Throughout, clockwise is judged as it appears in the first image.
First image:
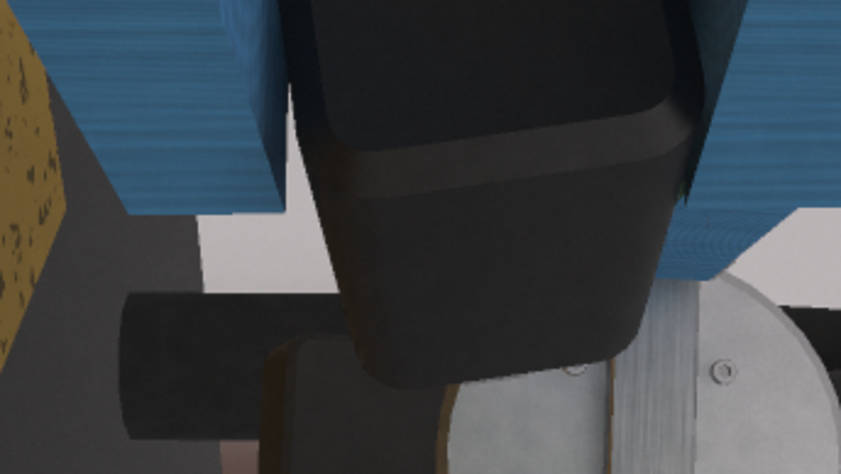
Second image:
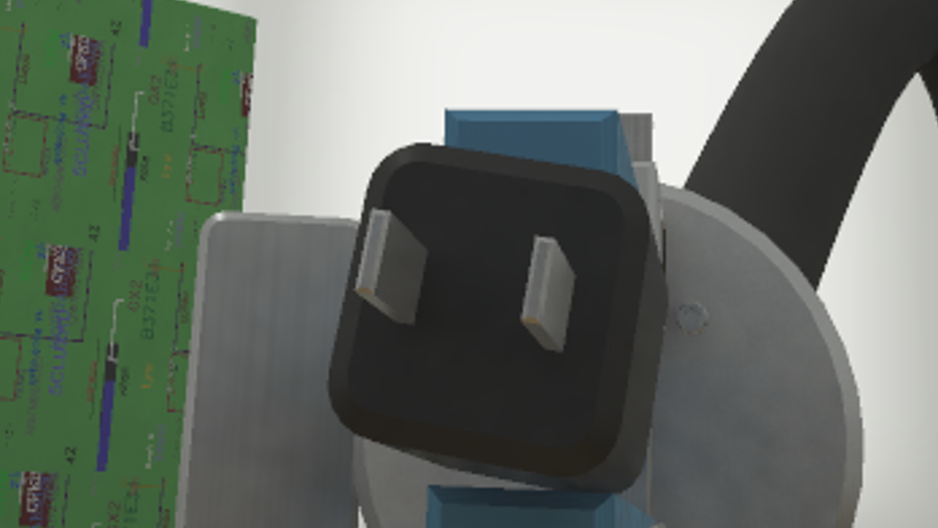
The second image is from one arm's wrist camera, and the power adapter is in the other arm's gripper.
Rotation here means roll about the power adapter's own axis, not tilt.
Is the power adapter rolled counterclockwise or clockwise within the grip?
Counterclockwise
